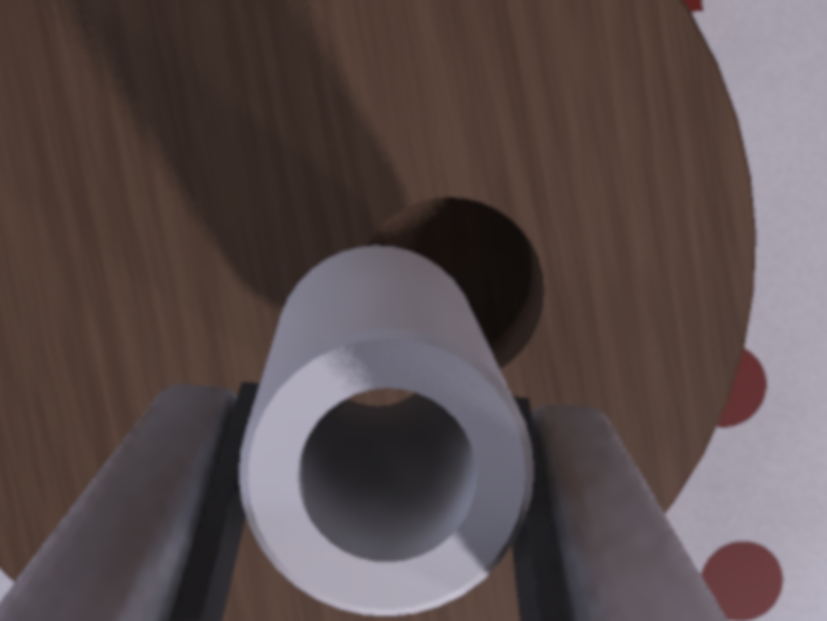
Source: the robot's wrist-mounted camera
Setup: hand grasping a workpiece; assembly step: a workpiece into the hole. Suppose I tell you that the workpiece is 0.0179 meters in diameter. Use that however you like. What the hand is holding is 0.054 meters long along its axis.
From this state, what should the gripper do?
Move the workpiece 6.9 mm to the right and 3.2 mm toward the top of the picture. Then slide it straight in.
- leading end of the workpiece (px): [377, 345]
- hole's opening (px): [450, 291]
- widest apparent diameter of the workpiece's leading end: 200 px
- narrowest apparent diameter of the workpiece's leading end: 196 px
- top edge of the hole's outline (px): [449, 196]
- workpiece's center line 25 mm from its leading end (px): [381, 393]
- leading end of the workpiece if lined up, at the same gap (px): [453, 309]
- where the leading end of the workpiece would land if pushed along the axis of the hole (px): [379, 325]
